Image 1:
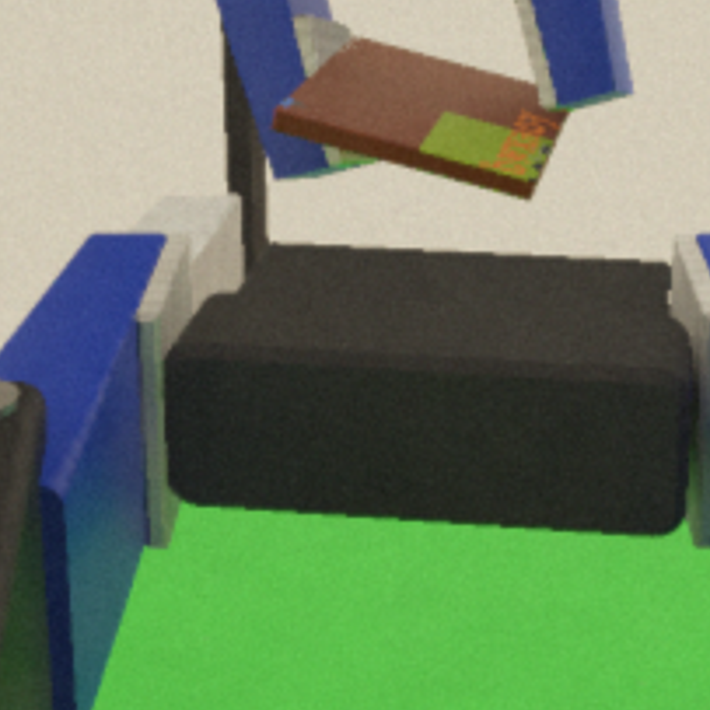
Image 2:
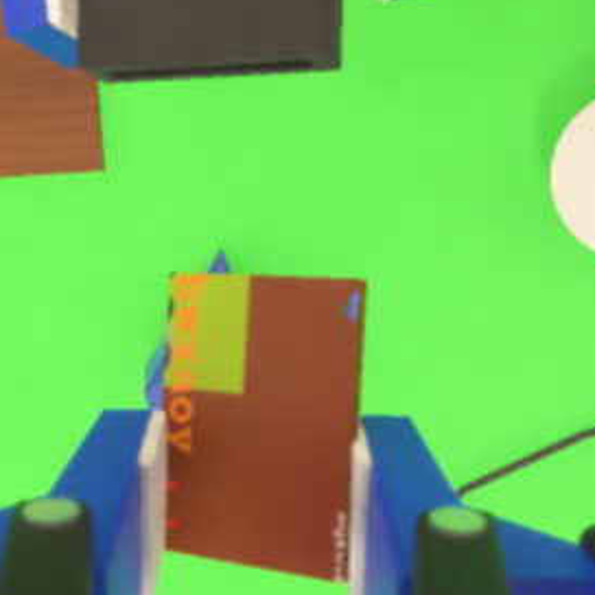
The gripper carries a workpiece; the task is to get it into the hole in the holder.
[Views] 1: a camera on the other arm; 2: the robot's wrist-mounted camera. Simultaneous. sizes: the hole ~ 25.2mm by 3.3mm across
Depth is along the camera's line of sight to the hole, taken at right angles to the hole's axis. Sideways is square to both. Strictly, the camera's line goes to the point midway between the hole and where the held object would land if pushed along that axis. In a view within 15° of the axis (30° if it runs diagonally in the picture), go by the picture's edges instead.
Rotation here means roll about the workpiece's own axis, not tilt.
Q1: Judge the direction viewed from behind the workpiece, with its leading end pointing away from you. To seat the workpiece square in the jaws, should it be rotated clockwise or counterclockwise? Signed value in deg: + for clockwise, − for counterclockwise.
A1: 30.1
